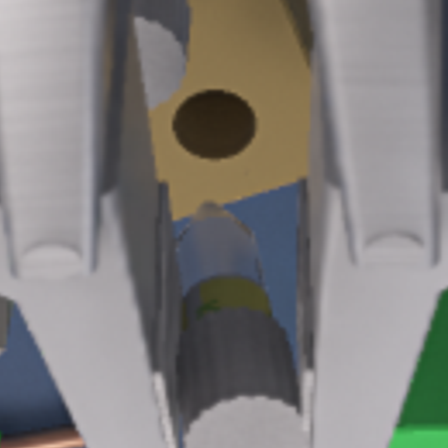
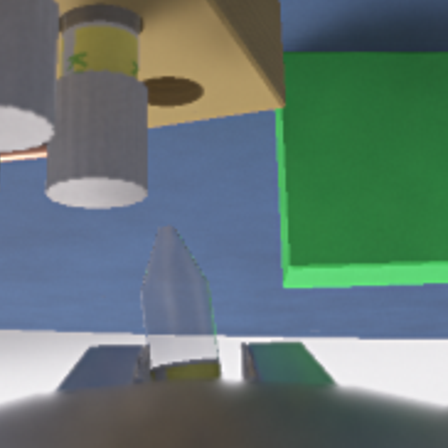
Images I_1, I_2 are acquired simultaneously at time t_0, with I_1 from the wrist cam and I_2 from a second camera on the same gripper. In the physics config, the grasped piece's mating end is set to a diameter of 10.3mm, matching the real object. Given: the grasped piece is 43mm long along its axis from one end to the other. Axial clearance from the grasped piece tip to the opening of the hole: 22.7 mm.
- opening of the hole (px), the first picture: (214, 125)
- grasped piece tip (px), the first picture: (208, 209)
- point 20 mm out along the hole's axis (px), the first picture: (211, 202)
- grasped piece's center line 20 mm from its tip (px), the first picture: (224, 305)
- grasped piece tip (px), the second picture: (166, 228)
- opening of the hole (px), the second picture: (167, 92)
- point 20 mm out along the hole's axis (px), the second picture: (168, 212)
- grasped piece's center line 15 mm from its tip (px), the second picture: (179, 325)
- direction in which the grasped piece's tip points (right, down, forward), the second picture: [-0.14, -0.96, 0.22]
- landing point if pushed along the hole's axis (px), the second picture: (165, 90)
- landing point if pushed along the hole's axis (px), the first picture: (212, 120)
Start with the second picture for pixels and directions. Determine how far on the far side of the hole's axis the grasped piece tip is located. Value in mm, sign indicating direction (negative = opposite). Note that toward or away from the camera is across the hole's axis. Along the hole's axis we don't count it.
-0.8
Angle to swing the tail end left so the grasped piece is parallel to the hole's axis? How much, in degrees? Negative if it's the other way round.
7
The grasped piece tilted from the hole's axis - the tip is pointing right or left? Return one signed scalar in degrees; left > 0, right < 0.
7
